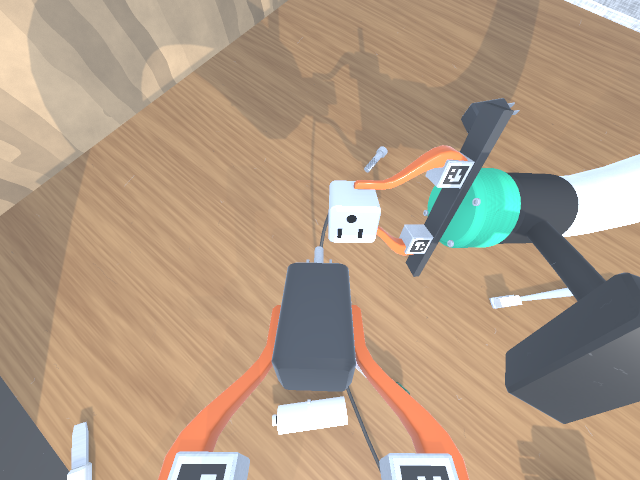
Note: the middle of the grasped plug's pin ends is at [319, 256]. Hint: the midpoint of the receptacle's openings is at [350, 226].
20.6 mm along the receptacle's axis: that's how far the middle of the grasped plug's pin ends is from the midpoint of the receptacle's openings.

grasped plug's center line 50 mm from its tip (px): [315, 348]
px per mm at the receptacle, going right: 1.7
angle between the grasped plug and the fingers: 1 degree
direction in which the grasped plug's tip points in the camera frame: [0.03, -0.67, 0.74]
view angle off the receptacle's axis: 39 degrees
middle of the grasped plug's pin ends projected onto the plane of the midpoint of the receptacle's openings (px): [320, 232]
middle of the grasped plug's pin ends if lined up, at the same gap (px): [353, 250]
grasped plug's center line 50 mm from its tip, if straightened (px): [315, 347]
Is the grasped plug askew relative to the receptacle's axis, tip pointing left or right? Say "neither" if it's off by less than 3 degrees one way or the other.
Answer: neither
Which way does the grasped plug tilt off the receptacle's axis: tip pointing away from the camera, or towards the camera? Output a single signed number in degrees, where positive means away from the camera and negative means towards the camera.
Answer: -1
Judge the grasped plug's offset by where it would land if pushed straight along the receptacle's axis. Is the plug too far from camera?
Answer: Yes
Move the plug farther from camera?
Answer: No
